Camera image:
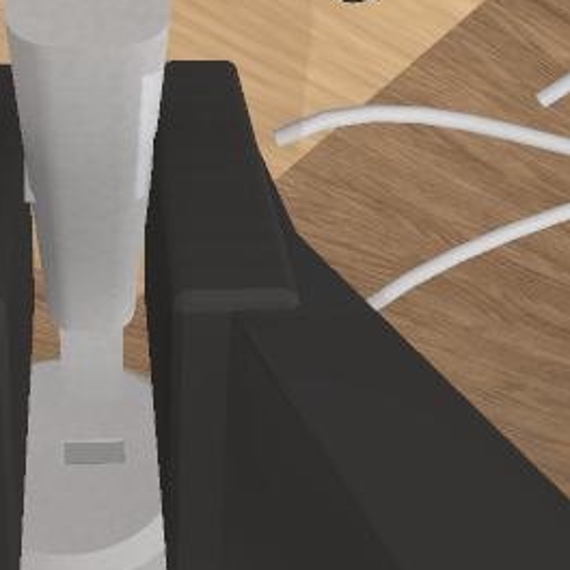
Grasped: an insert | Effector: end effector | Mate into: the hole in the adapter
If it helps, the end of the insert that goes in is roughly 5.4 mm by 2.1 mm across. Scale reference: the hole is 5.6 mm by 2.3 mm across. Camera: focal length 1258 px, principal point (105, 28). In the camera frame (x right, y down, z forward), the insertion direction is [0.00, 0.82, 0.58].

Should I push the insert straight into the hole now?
Not yet. Swing the insert's rear end 10.2° further from the camera, pivoting on its leading end. Then slide it straight in.

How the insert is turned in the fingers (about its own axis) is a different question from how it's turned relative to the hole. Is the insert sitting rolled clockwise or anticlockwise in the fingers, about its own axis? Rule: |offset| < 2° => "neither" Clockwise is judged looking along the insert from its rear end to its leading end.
neither
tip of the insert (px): (92, 390)
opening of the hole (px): (92, 451)
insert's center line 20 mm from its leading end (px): (90, 267)
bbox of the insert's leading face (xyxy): [62, 379, 122, 401]
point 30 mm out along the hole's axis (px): (90, 224)
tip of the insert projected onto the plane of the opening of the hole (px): (92, 451)
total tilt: 10.2°
